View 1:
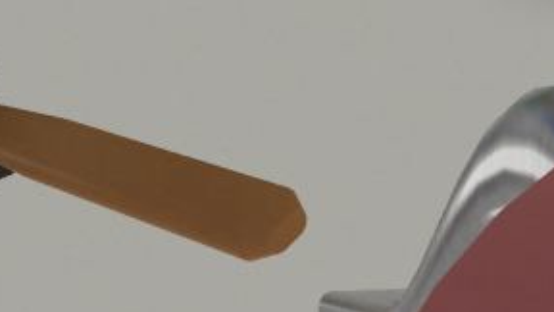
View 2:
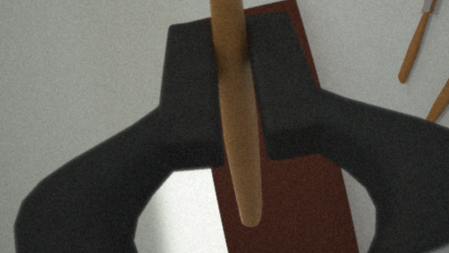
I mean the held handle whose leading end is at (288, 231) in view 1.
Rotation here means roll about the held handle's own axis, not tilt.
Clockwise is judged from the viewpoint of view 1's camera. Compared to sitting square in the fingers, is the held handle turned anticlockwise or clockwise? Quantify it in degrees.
15° anticlockwise
